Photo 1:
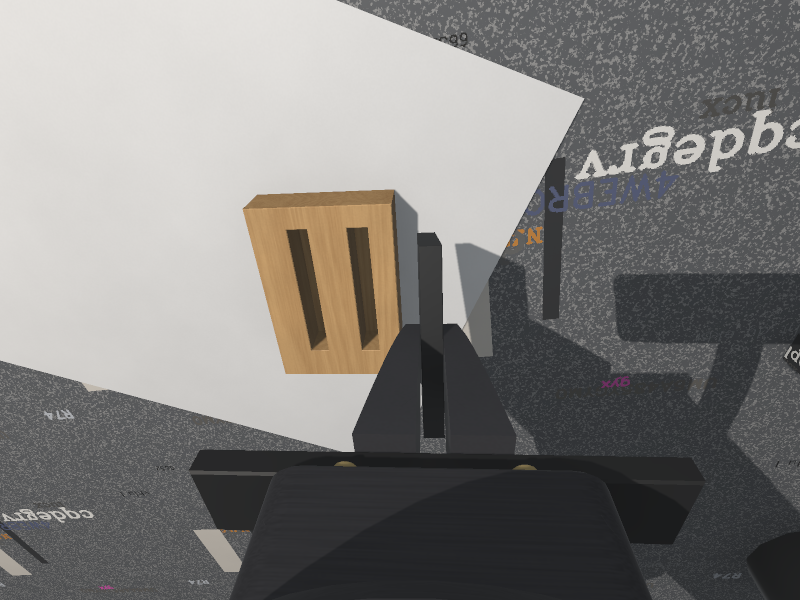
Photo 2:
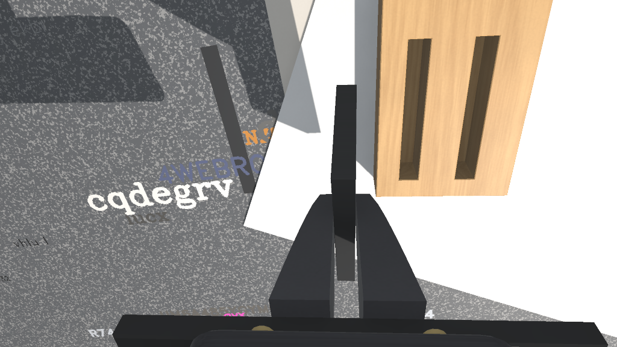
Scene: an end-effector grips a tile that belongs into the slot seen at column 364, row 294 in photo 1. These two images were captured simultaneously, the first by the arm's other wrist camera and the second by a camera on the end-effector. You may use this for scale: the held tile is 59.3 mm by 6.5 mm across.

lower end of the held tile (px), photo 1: [427, 311]
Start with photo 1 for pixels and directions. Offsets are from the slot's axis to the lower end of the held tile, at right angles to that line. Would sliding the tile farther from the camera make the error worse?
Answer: No
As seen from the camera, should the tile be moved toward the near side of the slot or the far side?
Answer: far
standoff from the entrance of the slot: 19.2 mm
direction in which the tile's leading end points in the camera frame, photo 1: [0.04, -0.25, 0.97]
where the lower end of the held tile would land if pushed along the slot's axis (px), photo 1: [427, 285]
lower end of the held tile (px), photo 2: [347, 148]
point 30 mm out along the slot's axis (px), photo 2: [426, 151]
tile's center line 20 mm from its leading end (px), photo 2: [346, 190]
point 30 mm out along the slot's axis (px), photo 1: [354, 337]
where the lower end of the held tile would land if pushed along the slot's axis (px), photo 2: [346, 126]
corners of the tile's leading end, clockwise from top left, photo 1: [416, 232], [434, 232], [437, 382], [421, 383]
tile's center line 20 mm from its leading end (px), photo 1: [429, 327]
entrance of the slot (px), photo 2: [413, 116]
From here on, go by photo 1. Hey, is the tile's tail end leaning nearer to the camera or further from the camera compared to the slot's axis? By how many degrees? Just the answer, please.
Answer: 18 deg nearer
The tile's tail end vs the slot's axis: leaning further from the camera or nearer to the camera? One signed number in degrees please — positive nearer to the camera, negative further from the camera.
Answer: +18
